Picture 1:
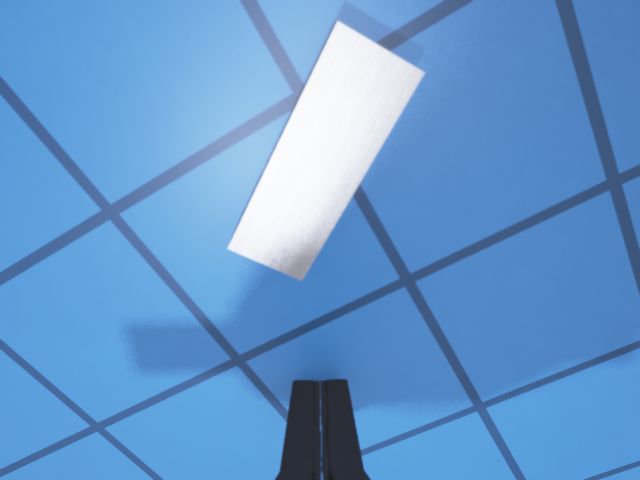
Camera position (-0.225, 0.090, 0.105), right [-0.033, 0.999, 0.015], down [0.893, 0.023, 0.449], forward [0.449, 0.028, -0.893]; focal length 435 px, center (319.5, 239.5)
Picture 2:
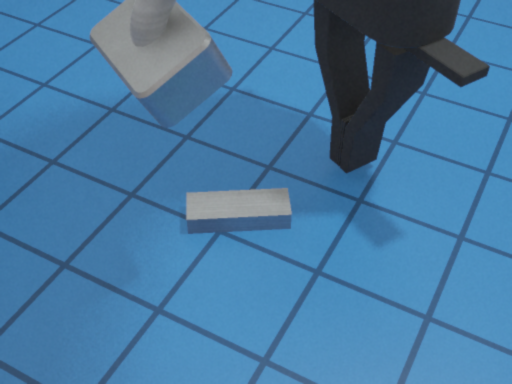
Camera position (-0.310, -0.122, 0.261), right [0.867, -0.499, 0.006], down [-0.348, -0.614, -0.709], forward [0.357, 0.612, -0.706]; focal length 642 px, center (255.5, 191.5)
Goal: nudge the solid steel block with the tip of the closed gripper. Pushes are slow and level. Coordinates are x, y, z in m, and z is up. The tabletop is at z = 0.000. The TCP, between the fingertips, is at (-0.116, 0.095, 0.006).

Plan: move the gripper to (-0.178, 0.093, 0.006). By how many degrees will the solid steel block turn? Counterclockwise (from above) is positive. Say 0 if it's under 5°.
-7
